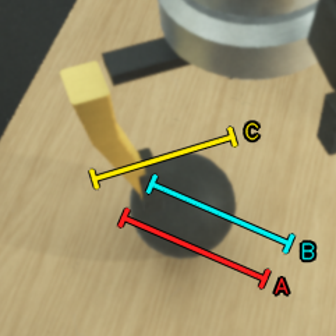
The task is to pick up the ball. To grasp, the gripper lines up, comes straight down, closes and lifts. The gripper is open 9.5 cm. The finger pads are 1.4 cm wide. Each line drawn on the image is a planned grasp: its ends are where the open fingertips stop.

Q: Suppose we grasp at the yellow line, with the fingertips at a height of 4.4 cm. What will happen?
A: It slips out as the fingers close.
